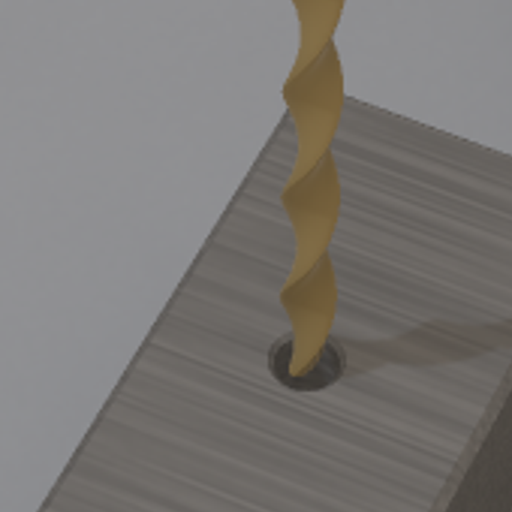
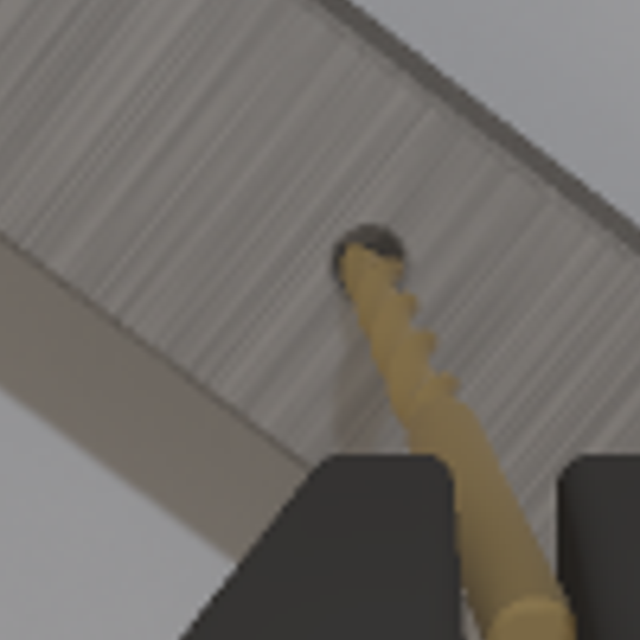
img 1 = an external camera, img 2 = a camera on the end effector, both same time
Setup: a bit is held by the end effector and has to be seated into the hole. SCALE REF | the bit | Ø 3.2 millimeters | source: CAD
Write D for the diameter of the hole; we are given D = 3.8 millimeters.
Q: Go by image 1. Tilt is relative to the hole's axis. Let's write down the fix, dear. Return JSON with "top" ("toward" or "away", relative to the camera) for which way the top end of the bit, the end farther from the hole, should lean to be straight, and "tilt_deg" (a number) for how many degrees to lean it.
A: {"top": "toward", "tilt_deg": 3}

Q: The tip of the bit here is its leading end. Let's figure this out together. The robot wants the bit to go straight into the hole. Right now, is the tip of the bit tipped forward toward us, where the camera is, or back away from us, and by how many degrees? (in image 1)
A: Forward toward us, 3 degrees.

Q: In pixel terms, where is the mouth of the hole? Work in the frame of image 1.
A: [306, 360]

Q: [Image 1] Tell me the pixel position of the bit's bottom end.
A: [306, 357]

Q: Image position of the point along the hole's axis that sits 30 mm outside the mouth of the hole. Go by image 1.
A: [319, 1]

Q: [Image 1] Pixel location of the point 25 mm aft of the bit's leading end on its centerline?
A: [314, 43]

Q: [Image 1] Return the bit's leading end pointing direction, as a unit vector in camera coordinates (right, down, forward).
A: [0.03, 0.57, 0.82]

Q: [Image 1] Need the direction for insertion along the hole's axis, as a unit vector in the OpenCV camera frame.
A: [0.03, 0.52, 0.85]

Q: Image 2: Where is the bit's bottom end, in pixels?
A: [369, 266]

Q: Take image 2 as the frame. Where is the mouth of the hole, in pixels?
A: [369, 265]

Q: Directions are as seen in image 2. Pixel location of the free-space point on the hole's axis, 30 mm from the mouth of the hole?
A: [391, 405]

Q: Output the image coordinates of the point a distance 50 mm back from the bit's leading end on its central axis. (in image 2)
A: [493, 550]

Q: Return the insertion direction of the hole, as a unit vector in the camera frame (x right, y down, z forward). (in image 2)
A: [-0.04, -0.20, 0.98]

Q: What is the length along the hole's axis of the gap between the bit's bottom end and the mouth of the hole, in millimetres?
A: 0.2 mm

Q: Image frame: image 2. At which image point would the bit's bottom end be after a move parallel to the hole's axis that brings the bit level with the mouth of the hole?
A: [369, 265]

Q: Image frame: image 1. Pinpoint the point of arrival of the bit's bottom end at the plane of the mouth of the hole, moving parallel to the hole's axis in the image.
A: [306, 360]
